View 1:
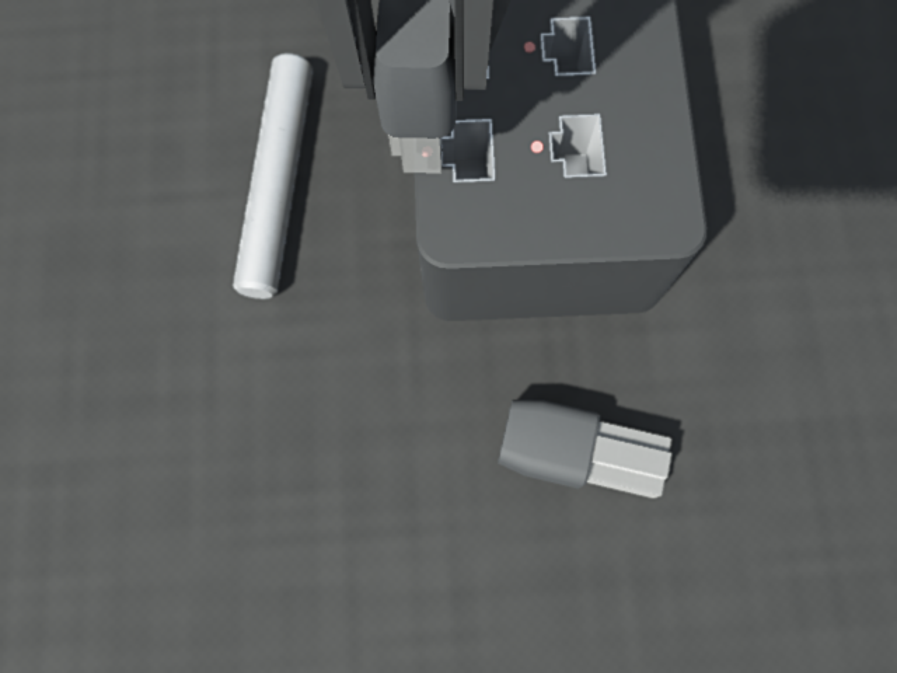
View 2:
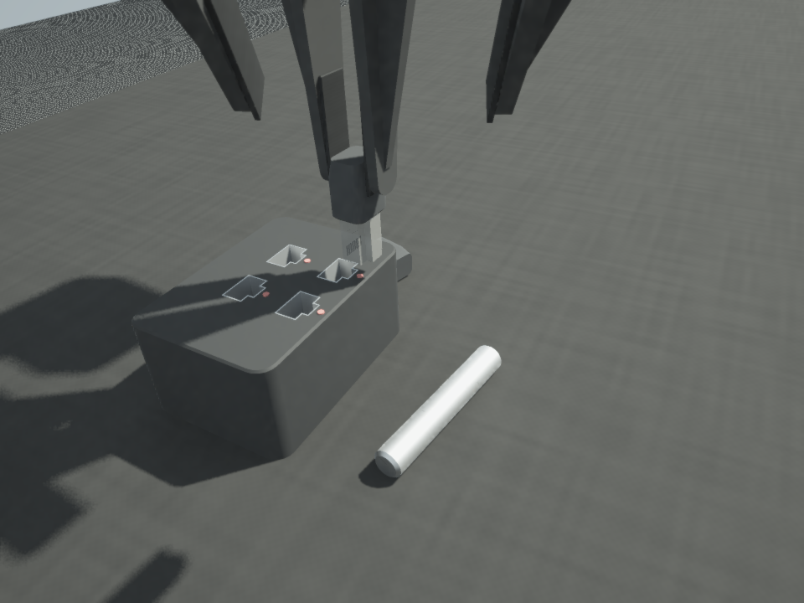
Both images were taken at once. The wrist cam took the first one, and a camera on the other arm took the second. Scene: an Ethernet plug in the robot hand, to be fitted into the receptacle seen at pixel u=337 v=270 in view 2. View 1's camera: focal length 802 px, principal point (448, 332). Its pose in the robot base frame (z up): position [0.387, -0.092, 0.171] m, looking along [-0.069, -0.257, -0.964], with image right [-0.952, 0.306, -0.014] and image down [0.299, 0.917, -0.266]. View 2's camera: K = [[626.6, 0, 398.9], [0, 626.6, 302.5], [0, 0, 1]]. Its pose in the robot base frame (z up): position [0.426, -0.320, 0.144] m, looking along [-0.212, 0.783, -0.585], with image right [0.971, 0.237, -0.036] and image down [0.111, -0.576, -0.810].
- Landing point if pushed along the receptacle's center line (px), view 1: (425, 162)
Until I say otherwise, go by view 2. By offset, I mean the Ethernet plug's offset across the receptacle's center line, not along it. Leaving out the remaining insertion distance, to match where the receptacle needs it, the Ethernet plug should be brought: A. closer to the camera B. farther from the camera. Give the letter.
B
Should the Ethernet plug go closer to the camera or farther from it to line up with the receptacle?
Farther
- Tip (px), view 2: (363, 254)
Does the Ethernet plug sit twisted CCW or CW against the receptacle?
It sits twisted 4° CW.
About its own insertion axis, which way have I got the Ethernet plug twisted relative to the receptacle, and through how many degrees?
Clockwise, through 4 degrees.
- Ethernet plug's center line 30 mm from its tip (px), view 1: (414, 39)
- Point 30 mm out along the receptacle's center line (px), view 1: (475, 54)
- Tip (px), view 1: (423, 143)
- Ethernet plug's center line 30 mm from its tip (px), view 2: (355, 164)
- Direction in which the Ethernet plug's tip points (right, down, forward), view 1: [0.01, 0.27, 0.96]
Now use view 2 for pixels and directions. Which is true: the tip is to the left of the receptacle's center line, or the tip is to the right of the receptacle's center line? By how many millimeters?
Right, 8.5 mm
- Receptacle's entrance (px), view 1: (472, 150)
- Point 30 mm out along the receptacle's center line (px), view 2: (328, 184)
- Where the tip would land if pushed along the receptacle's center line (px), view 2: (364, 273)
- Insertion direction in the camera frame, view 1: [0.01, 0.27, 0.96]
